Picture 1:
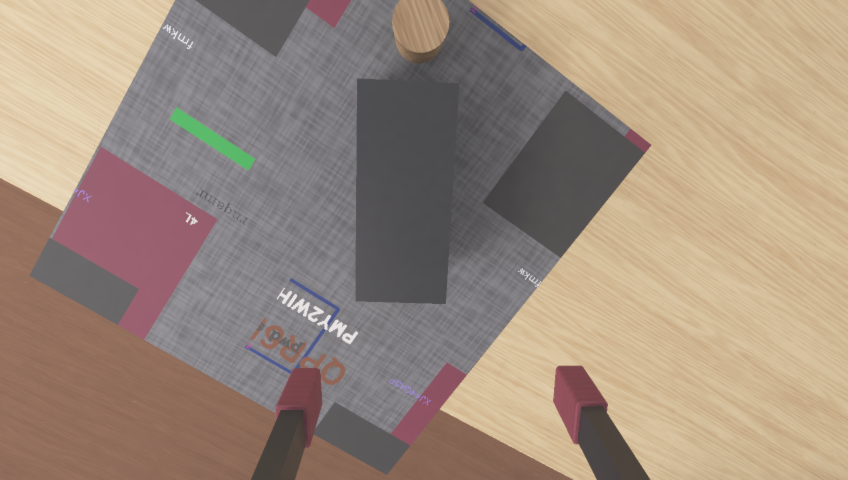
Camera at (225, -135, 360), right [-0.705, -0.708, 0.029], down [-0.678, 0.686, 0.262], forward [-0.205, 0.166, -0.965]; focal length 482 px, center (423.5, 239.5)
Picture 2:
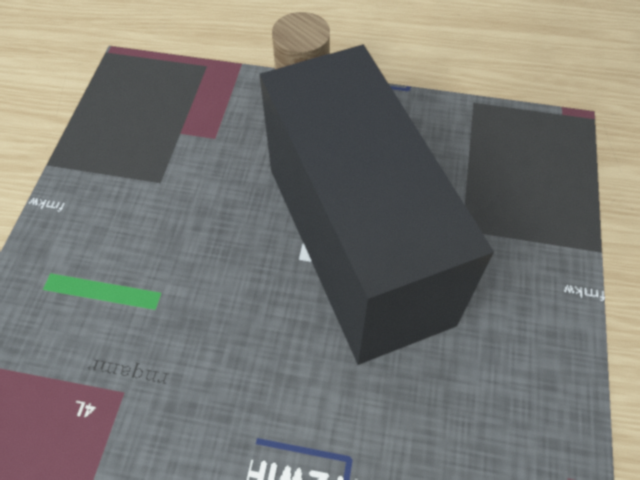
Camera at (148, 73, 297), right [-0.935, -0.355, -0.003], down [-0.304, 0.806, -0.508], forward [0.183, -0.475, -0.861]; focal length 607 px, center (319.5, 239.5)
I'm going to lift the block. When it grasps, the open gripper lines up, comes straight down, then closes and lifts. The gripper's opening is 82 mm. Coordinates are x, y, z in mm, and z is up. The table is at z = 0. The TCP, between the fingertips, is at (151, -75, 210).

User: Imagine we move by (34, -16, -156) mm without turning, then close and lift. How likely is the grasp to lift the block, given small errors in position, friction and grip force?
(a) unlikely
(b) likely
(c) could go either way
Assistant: b

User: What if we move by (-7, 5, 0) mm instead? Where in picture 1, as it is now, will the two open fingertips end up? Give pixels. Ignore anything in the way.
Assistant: (327, 408) and (555, 405)

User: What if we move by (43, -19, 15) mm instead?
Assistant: (248, 285) and (523, 283)

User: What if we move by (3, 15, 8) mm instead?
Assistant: (281, 422) and (521, 419)

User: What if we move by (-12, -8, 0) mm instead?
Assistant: (363, 393) and (593, 391)

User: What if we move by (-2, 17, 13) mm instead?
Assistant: (283, 444) and (529, 441)

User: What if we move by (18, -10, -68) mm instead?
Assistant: (332, 271) and (504, 270)

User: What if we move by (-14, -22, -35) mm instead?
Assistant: (395, 327) and (589, 326)
